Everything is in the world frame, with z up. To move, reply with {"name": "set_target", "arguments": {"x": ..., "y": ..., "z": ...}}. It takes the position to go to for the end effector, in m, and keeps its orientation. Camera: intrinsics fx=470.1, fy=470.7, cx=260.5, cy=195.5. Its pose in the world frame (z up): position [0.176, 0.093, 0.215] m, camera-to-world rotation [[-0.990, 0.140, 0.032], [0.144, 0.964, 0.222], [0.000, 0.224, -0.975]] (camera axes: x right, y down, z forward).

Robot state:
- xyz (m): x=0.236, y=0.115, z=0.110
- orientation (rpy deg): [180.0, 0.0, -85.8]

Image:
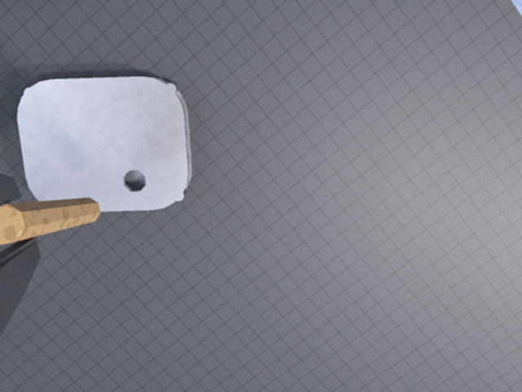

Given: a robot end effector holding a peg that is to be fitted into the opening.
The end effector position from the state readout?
x=0.236, y=0.115, z=0.110
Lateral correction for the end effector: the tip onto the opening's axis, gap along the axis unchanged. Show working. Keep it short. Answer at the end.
Now at x=0.236, y=0.115, z=0.110
Move by x=-0.004, y=0.000, z=0.000
x: 0.236 - 0.004 = 0.232
y: 0.115 + 0.000 = 0.115
z: 0.110 + 0.000 = 0.110
Answer: {"name": "set_target", "arguments": {"x": 0.232, "y": 0.115, "z": 0.110}}
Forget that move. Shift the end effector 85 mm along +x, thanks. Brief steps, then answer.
Now at x=0.236, y=0.115, z=0.110
Move by x=0.085, y=0.000, z=0.000
x: 0.236 + 0.085 = 0.321
y: 0.115 + 0.000 = 0.115
z: 0.110 + 0.000 = 0.110
Answer: {"name": "set_target", "arguments": {"x": 0.321, "y": 0.115, "z": 0.110}}
